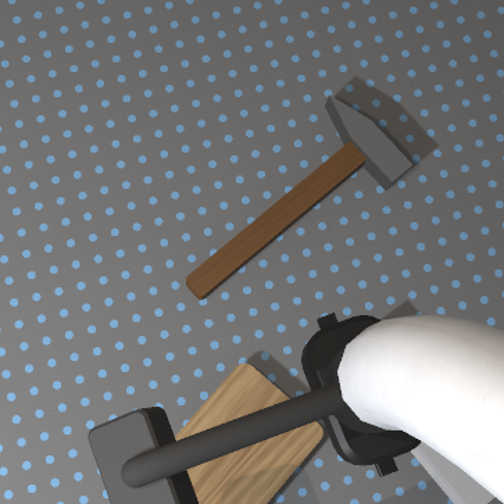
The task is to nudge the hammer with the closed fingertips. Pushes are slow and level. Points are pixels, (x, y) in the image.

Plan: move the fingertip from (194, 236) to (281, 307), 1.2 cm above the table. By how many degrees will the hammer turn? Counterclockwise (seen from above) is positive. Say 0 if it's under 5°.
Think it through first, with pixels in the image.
In the image, it goes mostly right.
The center of mass is at (358, 155).
The push's line passes below the center of mass.
Pushing right, below the center of mass, turns it counterclockwise.
Answer: 28
